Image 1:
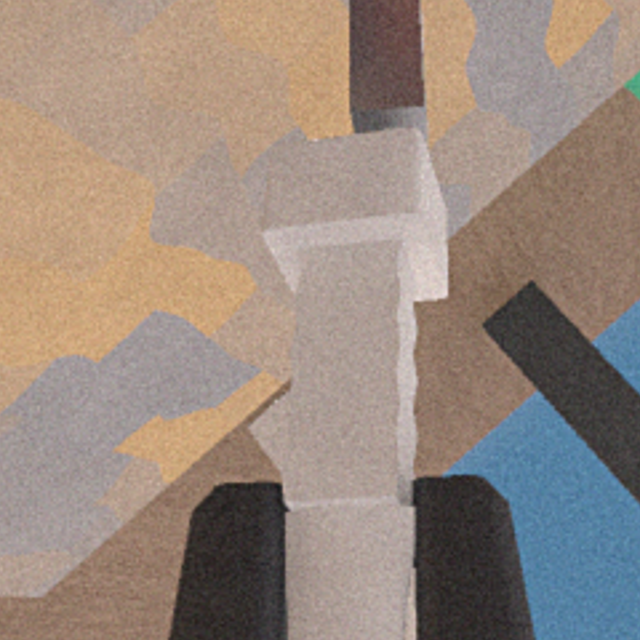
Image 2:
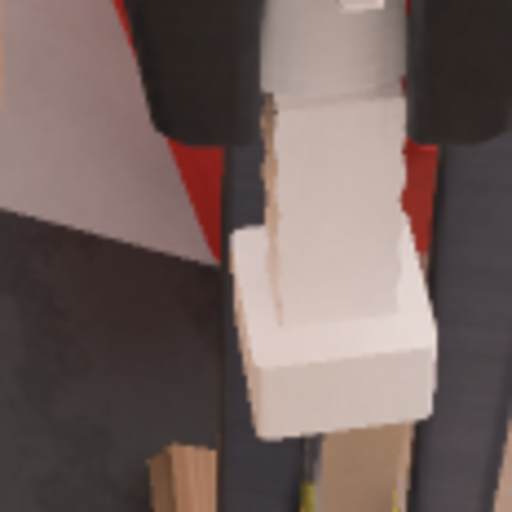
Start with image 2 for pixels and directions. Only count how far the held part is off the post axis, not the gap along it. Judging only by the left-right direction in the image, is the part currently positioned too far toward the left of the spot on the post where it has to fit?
Yes

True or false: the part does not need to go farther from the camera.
False

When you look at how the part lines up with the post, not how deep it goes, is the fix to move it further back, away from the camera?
Yes

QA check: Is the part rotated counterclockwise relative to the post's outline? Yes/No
Yes

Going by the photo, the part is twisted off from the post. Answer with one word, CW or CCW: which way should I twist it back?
CW

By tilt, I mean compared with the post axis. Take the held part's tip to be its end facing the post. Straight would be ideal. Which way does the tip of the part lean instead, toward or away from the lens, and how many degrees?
Toward the lens, 4°

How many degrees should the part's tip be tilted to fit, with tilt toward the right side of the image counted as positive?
-2°

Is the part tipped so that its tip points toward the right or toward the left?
Its tip points toward the right.

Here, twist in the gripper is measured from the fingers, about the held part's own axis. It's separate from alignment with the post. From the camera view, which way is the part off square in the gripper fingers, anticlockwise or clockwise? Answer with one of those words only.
anticlockwise

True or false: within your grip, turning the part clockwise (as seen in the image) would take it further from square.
False

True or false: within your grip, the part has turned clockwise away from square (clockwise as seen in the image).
False
